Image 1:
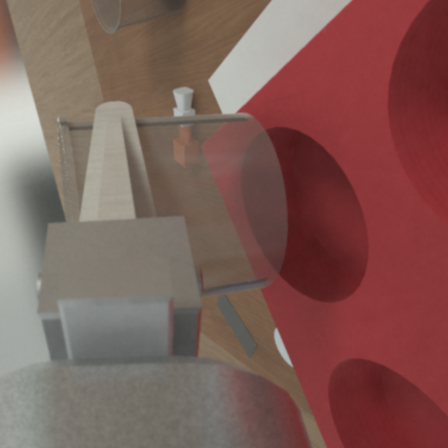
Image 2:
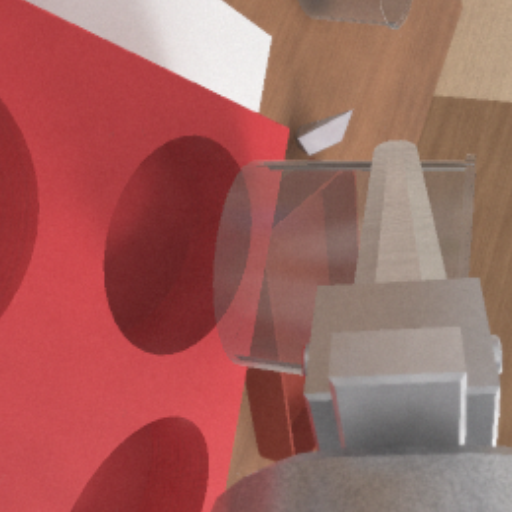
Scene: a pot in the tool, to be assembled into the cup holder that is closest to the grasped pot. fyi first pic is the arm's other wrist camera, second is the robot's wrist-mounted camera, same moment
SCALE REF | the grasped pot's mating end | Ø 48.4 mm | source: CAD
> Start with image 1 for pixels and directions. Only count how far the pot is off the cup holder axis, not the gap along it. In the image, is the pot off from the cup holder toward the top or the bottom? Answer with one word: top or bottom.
top

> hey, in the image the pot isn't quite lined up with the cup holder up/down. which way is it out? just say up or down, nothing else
up

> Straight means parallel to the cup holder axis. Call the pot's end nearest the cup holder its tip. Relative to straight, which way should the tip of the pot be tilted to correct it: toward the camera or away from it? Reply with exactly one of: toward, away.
away

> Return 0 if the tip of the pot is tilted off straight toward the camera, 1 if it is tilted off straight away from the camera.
0

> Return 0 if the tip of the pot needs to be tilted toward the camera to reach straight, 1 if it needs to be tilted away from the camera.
1

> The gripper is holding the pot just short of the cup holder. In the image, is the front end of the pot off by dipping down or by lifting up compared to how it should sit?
down

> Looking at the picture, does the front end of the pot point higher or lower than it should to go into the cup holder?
lower
